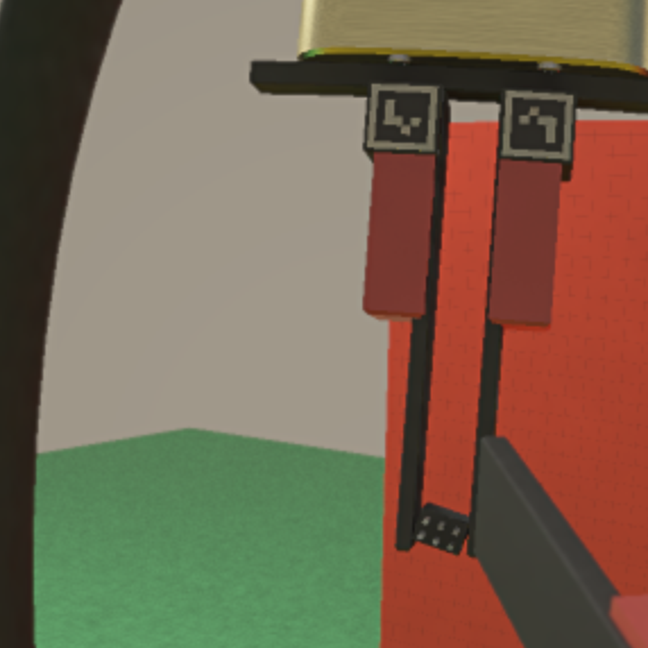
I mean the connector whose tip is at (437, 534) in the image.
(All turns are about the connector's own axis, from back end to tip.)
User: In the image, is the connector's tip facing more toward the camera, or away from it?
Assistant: toward
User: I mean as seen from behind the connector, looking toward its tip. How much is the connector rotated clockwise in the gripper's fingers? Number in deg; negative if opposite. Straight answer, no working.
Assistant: -15
